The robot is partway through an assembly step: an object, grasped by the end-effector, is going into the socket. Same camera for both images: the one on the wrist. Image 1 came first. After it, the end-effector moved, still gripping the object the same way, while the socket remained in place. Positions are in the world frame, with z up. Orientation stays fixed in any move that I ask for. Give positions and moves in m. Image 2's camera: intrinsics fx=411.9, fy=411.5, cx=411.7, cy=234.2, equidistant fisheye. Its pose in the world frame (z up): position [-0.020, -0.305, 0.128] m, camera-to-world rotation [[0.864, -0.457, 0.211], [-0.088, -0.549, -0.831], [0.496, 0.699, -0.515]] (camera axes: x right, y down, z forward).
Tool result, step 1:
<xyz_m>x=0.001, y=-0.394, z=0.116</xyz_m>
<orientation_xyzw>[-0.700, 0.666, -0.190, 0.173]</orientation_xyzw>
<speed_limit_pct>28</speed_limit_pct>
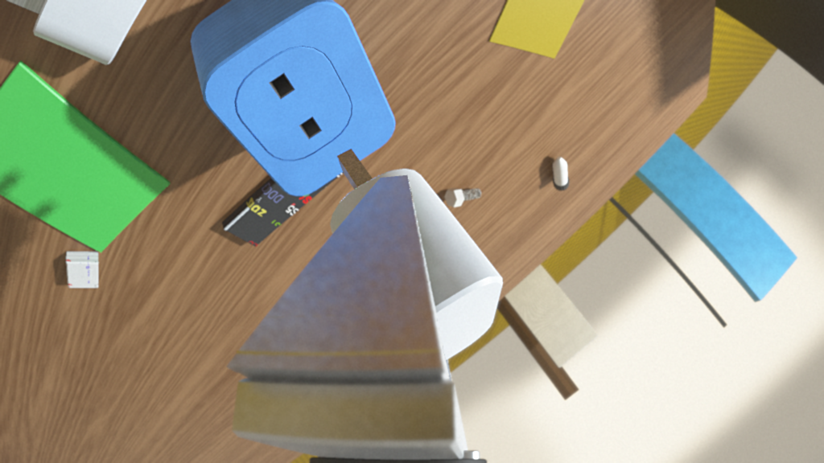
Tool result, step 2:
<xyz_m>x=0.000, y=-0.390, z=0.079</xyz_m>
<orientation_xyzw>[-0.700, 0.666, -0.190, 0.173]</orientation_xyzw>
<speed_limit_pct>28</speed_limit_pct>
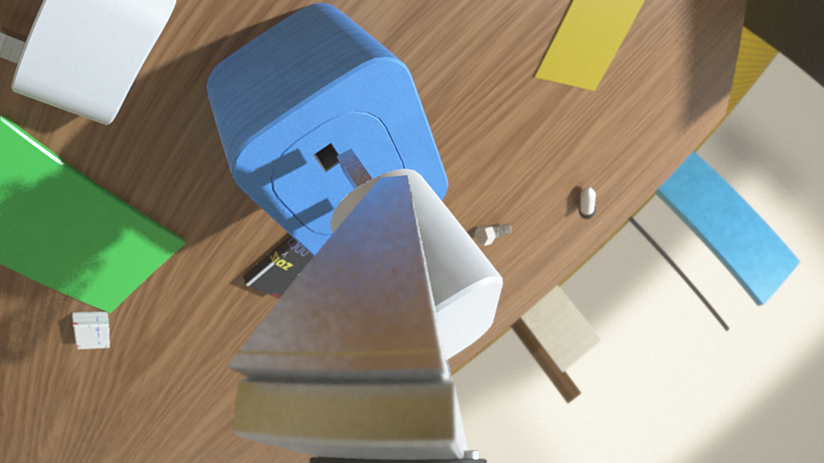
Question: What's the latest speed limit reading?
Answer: 28%
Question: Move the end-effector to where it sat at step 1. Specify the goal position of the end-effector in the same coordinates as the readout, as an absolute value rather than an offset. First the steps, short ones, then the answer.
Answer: Now at x=0.000, y=-0.390, z=0.079
Move by x=0.001, y=-0.004, z=0.037
x: 0.000 + 0.001 = 0.001
y: -0.390 - 0.004 = -0.394
z: 0.079 + 0.037 = 0.116
Answer: x=0.001, y=-0.394, z=0.116
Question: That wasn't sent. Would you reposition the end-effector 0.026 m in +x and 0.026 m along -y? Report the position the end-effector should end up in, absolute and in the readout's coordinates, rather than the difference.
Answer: x=0.026, y=-0.416, z=0.079
